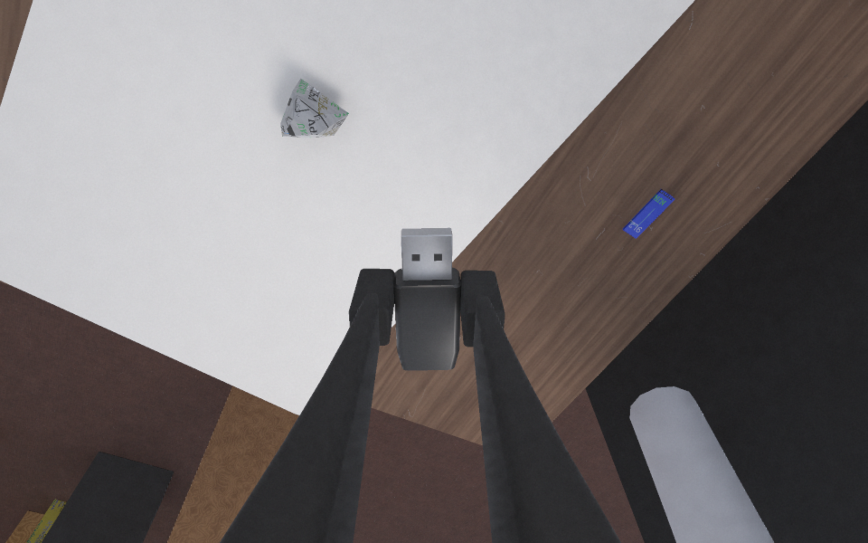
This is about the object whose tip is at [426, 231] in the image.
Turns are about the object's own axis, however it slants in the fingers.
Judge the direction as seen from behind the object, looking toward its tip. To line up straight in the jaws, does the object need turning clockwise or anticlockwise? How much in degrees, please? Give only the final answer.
Anticlockwise, 1.6 degrees
